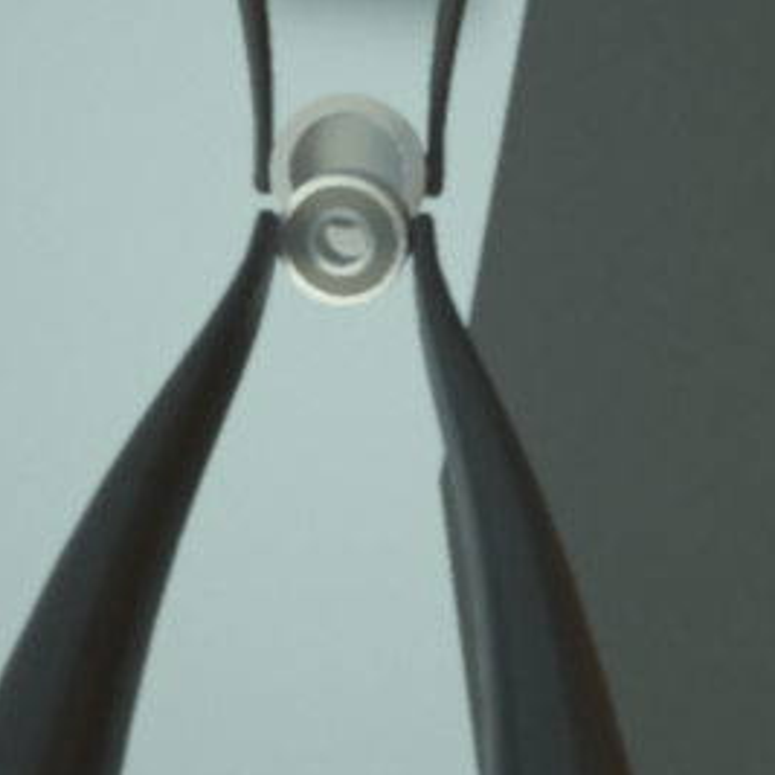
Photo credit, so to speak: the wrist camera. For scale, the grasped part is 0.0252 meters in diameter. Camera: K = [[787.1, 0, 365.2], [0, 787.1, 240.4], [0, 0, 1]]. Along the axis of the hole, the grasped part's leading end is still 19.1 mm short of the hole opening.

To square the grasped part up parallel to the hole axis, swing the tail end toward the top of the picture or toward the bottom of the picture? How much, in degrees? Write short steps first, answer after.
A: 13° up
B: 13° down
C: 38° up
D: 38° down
Leading end at (349, 232)
10 mm back along its center line: (338, 244)
If it were straight, that would be at (348, 232)
The difference has a component of 12.1 px toward the bottom of the picture
At about 5.47 px/mm, that's 12.1 / 5.47 = 2.2 mm
Its tail end leans asin(2.2 / 10) = 13° that way, so its leading end points toward the top of the picture
So: A
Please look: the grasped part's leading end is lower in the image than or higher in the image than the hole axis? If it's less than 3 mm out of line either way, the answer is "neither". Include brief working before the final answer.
Leading end at (349, 232), hole at (347, 170)
Gap along the axis ≈ 19.1 mm
Pushed straight in, it lands at (352, 231)
Its miss has a component of 61.9 px toward the bottom of the picture
Scale that way ≈ 4.56 px/mm
Offset = 61.9 / 4.56 = 13.6 mm
So: lower
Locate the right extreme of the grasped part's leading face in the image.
(413, 234)
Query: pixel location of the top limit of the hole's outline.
(347, 111)
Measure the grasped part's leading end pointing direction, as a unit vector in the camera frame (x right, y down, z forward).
[0.20, -0.23, 0.95]
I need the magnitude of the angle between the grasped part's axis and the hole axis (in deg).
17
